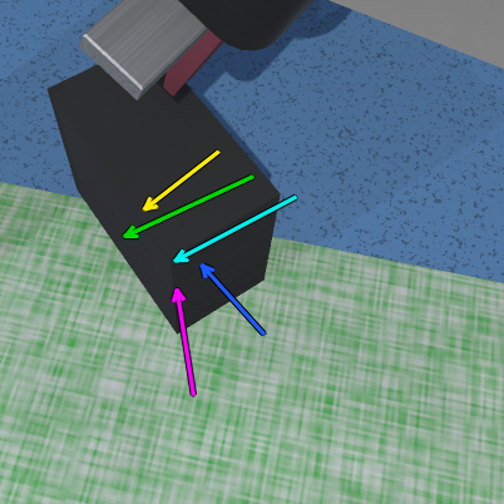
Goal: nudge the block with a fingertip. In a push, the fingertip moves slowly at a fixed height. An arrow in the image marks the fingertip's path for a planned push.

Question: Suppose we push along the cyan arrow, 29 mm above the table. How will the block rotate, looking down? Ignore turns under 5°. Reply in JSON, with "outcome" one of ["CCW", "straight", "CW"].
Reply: {"outcome": "CW"}
